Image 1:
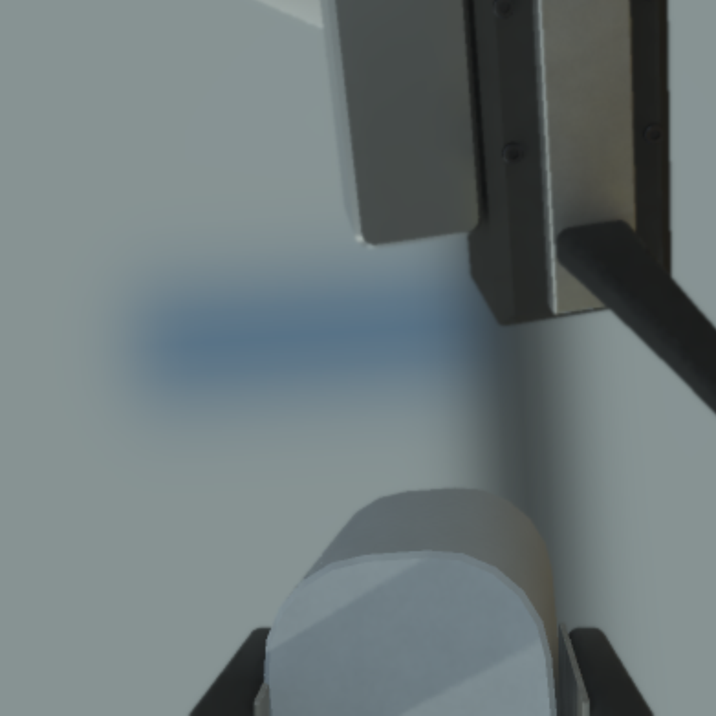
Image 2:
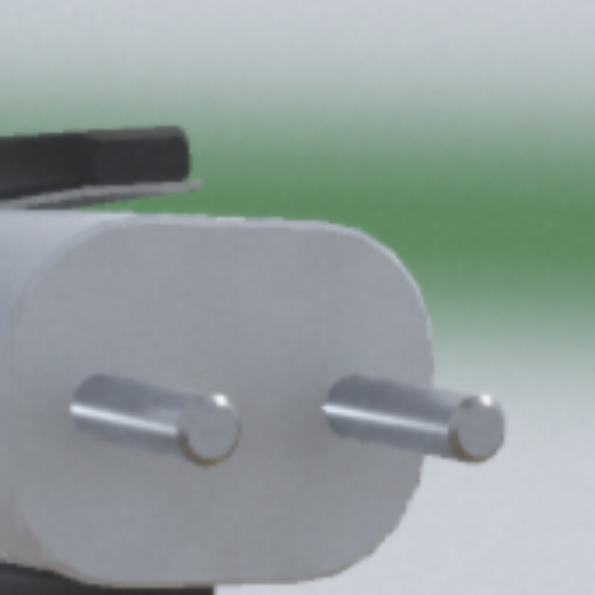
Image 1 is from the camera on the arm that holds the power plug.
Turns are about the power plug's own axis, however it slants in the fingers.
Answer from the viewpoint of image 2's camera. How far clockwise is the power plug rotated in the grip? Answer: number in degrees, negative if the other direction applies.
5

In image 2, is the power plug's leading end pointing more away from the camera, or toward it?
toward
